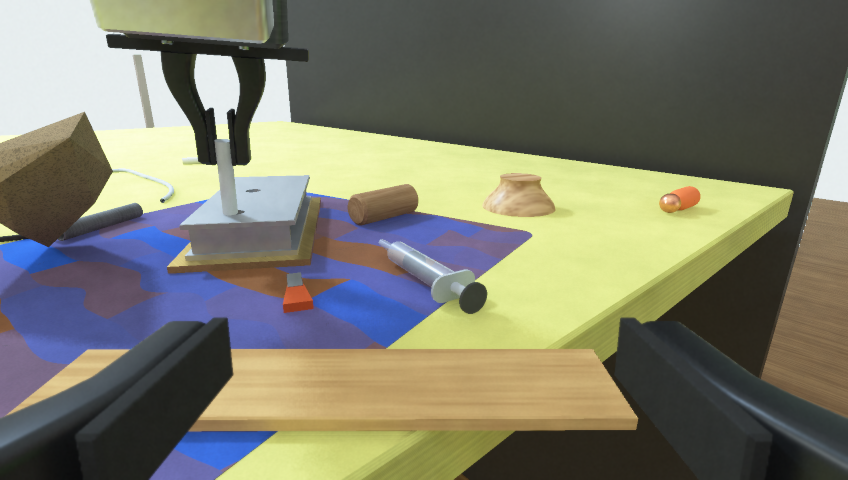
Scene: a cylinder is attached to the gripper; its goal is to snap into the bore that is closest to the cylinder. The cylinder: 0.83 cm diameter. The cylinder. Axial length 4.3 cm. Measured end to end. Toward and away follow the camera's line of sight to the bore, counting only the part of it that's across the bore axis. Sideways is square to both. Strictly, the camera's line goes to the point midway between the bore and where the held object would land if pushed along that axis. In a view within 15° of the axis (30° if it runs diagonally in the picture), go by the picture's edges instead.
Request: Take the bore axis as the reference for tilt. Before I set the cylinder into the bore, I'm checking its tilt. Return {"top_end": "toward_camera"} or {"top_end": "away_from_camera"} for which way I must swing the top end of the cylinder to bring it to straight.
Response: {"top_end": "away_from_camera"}
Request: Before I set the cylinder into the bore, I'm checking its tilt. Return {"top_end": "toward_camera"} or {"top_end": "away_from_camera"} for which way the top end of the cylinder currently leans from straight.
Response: {"top_end": "toward_camera"}
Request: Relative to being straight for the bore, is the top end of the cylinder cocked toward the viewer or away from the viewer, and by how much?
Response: Toward the viewer, 8°
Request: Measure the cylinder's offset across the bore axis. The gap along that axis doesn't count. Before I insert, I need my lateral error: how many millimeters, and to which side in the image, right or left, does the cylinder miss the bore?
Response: 3 mm, left
